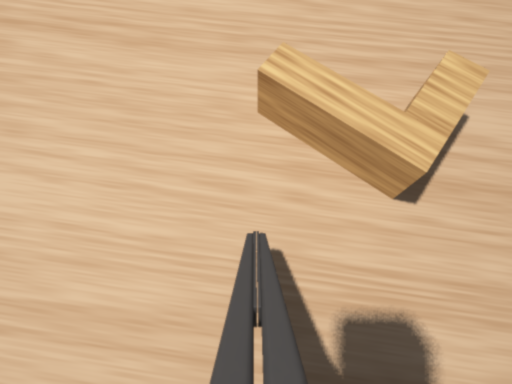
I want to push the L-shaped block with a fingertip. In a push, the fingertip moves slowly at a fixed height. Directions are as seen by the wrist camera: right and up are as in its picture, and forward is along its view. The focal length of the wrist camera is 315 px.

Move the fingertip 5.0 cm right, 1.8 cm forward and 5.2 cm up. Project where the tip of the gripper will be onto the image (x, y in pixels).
[368, 118]

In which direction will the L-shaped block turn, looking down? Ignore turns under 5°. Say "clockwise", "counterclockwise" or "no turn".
no turn

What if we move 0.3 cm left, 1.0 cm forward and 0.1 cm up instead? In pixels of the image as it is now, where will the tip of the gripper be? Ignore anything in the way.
[248, 234]

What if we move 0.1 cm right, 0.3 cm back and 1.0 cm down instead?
[258, 268]

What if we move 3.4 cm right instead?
[343, 240]

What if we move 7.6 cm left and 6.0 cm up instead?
[59, 86]
